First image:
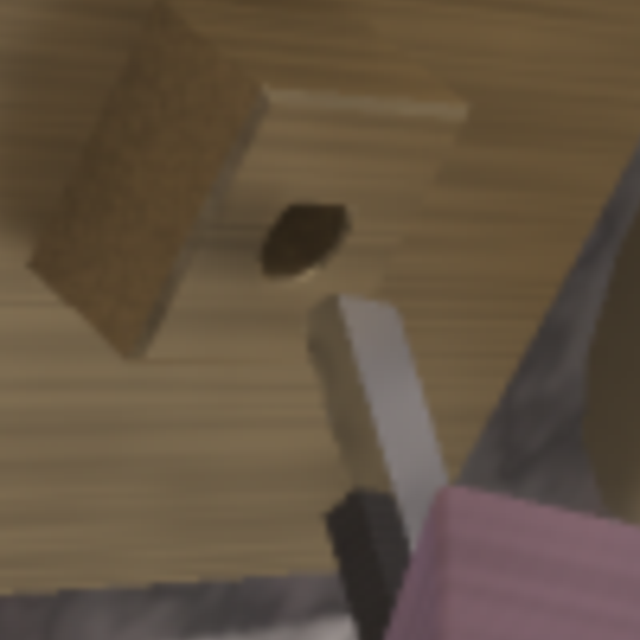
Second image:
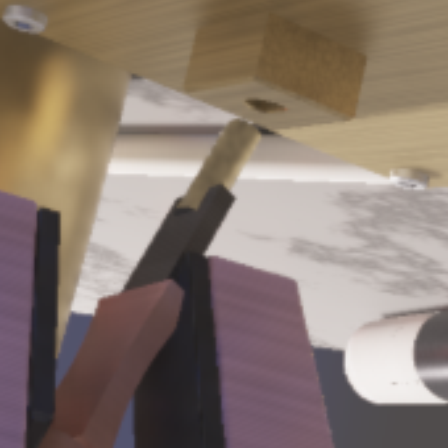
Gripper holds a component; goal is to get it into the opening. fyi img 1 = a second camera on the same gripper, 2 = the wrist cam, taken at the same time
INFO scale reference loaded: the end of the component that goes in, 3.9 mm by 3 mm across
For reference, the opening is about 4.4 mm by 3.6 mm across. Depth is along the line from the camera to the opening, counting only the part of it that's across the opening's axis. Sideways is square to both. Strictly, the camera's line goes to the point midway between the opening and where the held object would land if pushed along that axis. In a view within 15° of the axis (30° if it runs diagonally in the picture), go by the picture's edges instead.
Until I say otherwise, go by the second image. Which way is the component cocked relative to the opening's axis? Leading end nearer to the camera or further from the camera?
further
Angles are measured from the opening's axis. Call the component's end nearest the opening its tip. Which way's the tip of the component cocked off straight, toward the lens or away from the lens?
Away
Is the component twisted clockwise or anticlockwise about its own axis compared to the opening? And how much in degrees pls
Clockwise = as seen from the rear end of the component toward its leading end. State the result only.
clockwise, 1°
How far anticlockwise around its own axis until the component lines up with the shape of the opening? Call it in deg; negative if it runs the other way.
1
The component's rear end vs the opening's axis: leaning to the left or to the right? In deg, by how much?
left, 13°
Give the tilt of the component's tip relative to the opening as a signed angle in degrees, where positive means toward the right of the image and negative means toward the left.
+13°
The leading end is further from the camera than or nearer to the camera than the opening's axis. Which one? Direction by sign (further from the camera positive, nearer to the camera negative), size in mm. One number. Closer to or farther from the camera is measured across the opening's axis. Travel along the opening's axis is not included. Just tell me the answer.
-0.4
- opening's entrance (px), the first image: (307, 236)
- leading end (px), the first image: (348, 313)
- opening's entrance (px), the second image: (266, 107)
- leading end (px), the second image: (244, 132)
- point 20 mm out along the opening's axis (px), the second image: (221, 301)
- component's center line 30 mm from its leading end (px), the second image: (107, 368)
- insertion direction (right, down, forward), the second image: [0.24, -0.93, 0.26]
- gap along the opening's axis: 3.2 mm
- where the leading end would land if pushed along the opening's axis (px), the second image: (250, 102)
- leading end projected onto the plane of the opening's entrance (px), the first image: (299, 269)
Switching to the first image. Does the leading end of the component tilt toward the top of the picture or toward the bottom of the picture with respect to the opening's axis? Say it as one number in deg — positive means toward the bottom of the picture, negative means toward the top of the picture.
-27
